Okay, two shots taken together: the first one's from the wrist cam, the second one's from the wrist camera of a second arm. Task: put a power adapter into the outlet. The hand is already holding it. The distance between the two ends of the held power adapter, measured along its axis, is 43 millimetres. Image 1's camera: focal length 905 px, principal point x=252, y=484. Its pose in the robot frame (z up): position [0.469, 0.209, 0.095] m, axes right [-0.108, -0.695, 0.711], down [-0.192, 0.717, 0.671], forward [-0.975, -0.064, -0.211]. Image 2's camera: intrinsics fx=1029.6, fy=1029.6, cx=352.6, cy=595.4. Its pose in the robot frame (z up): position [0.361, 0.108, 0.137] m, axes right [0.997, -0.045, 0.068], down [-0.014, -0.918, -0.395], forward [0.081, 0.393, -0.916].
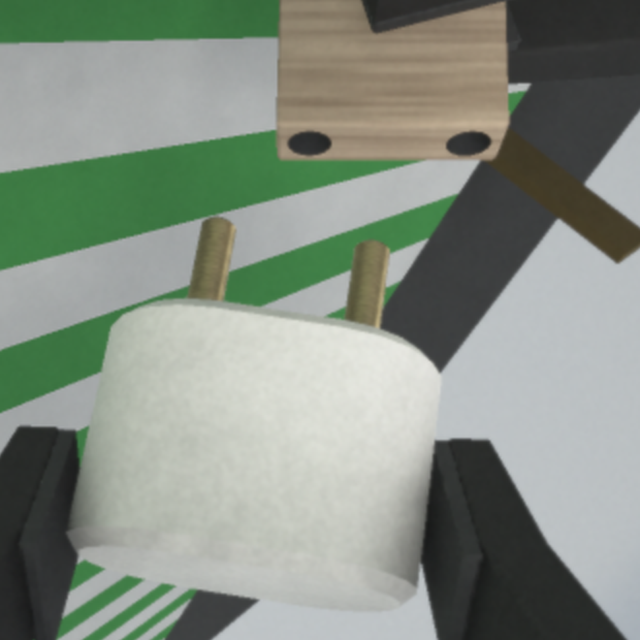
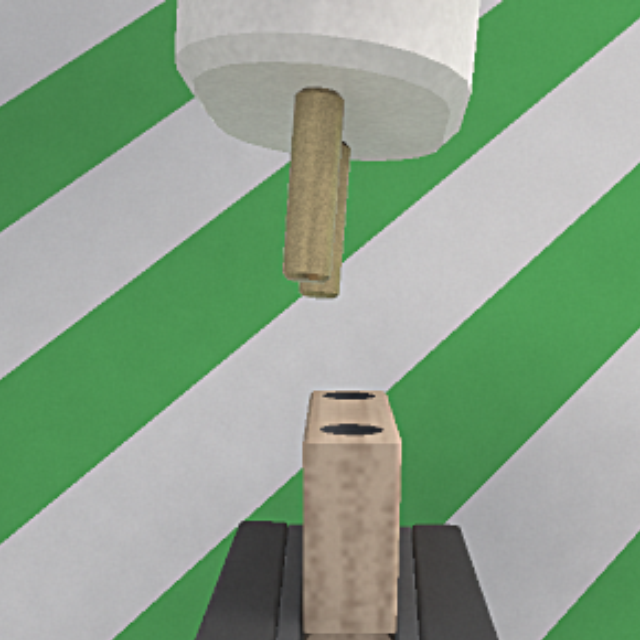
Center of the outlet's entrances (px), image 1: x=388, y=143
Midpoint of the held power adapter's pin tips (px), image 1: x=296, y=235
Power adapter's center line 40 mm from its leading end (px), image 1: x=243, y=552
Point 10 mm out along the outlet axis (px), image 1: x=388, y=220
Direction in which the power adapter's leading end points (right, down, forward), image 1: [0.16, -0.95, 0.26]
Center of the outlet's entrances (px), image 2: x=350, y=411
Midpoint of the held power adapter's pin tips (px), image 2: x=313, y=290
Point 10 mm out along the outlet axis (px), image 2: x=351, y=298
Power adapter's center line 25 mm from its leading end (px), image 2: x=333, y=14
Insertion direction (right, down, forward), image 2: [-0.01, 0.94, 0.33]
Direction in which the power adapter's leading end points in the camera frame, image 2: [-0.09, 0.97, 0.21]
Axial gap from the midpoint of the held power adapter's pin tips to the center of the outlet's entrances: 10.1 mm
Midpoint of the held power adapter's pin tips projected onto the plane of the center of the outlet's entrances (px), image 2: x=312, y=393
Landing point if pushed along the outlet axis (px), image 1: x=297, y=160
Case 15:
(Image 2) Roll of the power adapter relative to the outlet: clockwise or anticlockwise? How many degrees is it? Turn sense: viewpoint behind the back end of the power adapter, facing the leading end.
Clockwise, 3 deg
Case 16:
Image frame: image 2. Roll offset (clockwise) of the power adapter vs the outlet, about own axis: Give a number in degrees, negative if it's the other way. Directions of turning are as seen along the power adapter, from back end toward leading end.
+3
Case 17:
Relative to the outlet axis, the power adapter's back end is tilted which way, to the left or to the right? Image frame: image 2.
Right
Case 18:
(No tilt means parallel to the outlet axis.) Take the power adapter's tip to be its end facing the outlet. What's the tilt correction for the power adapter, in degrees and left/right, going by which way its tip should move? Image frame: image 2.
4° right
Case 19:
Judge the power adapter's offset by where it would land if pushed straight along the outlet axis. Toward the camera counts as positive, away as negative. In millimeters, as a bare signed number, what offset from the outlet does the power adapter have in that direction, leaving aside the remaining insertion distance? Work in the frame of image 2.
-10.9
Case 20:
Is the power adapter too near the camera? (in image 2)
No
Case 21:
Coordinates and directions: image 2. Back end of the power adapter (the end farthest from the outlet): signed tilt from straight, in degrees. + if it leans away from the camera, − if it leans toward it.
7°
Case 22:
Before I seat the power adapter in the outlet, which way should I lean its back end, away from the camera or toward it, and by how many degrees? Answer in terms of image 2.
Toward the camera, by 7 degrees.
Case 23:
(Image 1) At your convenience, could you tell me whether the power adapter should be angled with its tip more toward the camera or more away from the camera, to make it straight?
Toward
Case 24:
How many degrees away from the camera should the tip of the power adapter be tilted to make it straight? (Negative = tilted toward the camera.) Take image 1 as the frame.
-5°
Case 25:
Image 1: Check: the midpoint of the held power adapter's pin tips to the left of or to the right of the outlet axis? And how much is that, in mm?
Left, 11.1 mm
